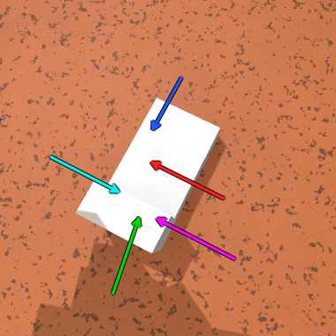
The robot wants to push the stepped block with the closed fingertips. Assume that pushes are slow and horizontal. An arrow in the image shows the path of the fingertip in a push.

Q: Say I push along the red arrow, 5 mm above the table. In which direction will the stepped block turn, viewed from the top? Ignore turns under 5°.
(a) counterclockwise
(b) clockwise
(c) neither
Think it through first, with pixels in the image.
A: The push goes from [223, 198] to [152, 162].
In the image, it goes mostly left.
The center of mass is at [151, 183].
The push's line passes above the center of mass.
Pushing left, above the center of mass, turns it counterclockwise.
Answer: a
